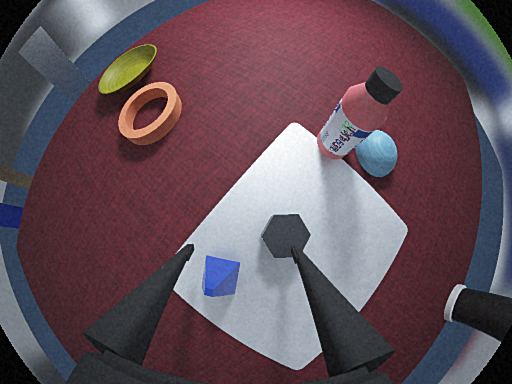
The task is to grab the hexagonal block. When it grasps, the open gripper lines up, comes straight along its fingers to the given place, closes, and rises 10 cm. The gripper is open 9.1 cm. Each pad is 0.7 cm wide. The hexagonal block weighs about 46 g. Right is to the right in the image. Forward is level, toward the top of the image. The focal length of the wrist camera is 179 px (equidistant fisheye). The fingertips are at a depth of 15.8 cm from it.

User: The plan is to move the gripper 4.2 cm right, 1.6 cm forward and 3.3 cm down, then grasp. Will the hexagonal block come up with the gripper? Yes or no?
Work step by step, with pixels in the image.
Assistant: Open fingertips: (240, 230) and (320, 229)
Their height above the table: 0.7 cm
Way in: clear.
The fingers overlap it by 2.8 cm from their tips.
Width at the pads: 4.9 cm
Once gripped, the pads press on it head-on.
Weight: about 46 g
Center of mass: (284, 235)
The pads can hold that.
Answer: Yes

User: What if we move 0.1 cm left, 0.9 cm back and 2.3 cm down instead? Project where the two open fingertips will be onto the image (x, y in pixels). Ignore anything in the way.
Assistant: (199, 252) and (285, 254)

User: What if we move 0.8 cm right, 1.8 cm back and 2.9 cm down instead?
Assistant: (209, 260) and (292, 261)

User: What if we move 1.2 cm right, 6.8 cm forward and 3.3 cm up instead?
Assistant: (198, 165) and (311, 167)

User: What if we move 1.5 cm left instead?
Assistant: (180, 245) and (275, 249)
